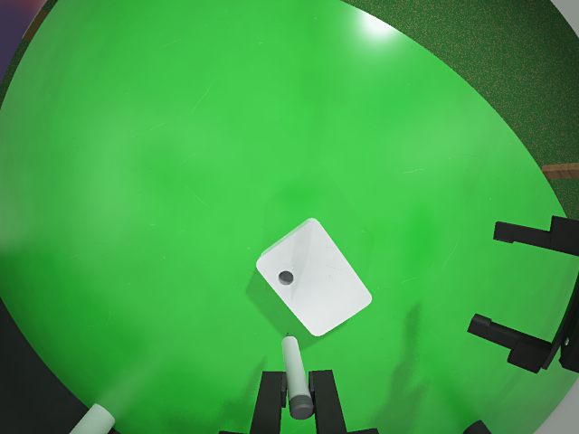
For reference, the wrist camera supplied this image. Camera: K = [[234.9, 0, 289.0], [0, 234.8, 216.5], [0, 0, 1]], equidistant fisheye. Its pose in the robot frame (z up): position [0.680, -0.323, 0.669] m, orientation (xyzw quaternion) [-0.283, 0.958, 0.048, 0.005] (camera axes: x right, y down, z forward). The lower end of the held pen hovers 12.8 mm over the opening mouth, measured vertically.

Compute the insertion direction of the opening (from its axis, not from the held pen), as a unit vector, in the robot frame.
[0.00, 0.00, -1.00]

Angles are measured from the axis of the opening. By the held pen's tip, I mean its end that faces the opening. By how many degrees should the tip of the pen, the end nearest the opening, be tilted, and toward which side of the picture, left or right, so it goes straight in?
6° to the right

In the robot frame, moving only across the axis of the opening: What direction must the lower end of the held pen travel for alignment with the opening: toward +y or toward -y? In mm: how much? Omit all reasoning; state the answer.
-y, 32.8 mm

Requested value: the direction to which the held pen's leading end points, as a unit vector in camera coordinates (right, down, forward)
[-0.08, 0.04, 1.00]

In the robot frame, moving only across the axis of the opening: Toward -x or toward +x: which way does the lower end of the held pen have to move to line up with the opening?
+x

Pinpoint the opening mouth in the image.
(285, 278)

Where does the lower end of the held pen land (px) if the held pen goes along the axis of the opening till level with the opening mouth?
(288, 324)

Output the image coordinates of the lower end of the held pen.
(287, 333)

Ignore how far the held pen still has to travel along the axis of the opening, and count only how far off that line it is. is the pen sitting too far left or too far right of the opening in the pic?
too far right

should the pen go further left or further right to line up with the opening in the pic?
further left

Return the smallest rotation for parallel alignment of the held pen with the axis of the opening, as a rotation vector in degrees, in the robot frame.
[-10, 2, 0]

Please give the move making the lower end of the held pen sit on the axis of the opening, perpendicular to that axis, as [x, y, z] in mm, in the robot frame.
[23.5, -32.8, 0.0]

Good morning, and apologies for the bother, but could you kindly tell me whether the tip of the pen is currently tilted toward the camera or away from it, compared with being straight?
Away

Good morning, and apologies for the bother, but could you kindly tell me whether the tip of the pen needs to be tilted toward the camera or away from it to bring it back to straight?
Toward

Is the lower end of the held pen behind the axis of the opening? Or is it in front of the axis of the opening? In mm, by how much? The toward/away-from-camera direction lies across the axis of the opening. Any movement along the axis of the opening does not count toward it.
Behind, 40.0 mm

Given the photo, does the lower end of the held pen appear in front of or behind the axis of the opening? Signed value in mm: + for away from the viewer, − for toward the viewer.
40.0

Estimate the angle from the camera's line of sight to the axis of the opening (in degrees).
20°
